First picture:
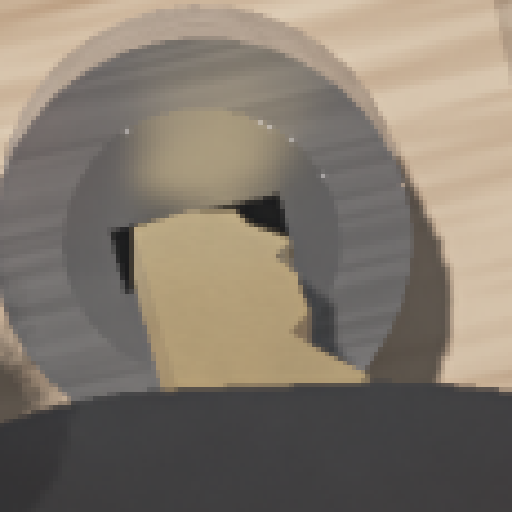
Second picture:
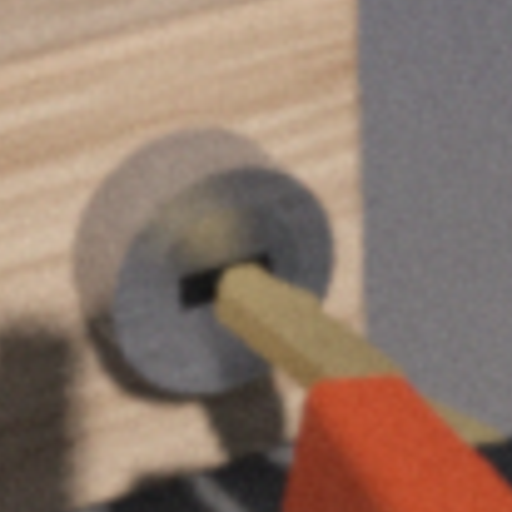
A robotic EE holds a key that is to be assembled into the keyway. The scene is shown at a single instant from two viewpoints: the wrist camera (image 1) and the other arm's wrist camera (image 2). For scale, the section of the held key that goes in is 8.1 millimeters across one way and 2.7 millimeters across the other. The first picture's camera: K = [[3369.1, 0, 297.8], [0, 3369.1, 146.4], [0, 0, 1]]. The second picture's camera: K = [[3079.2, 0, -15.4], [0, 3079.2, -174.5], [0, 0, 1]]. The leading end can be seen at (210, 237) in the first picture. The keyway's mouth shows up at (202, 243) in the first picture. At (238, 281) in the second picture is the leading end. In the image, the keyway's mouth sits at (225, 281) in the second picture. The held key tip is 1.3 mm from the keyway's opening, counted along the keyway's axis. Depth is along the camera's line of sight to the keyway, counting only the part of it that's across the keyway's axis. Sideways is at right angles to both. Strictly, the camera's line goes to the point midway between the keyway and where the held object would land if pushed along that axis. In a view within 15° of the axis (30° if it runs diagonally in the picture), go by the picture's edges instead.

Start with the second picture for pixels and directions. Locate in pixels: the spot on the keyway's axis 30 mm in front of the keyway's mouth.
(406, 457)

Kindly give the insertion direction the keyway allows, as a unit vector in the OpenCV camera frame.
[-0.39, -0.32, 0.86]

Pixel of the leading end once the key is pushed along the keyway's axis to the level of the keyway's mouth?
(231, 274)

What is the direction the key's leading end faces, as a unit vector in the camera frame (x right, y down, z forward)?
[-0.47, -0.31, 0.83]

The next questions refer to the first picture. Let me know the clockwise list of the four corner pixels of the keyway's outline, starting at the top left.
(109, 229), (280, 192), (294, 257), (124, 294)

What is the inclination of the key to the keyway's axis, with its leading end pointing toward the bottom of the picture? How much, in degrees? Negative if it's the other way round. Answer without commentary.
1

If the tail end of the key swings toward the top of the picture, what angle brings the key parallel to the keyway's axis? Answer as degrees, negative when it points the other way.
-1

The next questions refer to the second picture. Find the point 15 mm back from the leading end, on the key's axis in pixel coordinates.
(338, 361)

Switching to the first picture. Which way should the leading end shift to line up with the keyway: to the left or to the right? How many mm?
Left, 0.4 mm

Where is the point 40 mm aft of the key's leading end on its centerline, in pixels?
(299, 484)

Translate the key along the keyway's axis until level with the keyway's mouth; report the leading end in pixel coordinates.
(210, 230)

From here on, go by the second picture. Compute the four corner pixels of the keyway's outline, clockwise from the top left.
(178, 277), (271, 250), (272, 285), (180, 312)

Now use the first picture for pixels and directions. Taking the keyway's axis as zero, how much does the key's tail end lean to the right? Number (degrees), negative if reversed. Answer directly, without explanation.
5

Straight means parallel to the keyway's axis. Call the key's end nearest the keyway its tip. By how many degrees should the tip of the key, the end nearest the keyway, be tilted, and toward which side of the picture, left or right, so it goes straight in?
5° to the right

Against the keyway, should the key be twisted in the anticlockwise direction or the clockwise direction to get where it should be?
anticlockwise

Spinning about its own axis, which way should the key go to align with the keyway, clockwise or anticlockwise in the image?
It should go anticlockwise.

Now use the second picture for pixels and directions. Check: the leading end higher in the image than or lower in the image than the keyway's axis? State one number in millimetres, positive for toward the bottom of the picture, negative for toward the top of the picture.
-0.8

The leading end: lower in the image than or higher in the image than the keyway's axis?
Higher
